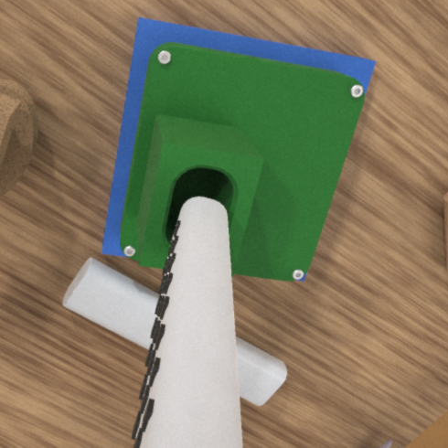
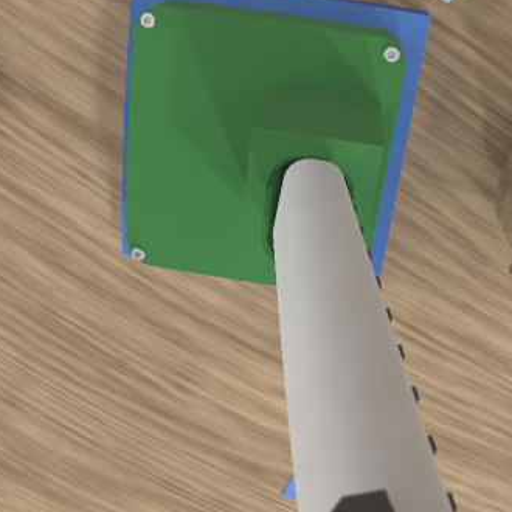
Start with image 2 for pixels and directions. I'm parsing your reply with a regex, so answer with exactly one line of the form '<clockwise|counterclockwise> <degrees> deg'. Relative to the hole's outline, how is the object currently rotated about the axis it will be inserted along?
clockwise 4 deg

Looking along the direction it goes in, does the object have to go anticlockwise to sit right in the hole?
Yes

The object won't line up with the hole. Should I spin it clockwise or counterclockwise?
Spin it 4° counterclockwise.

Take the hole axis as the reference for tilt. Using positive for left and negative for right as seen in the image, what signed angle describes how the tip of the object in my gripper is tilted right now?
9°

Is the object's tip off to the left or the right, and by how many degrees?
The left, 9°

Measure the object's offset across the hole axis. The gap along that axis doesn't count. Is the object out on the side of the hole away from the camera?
No

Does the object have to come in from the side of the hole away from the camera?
No
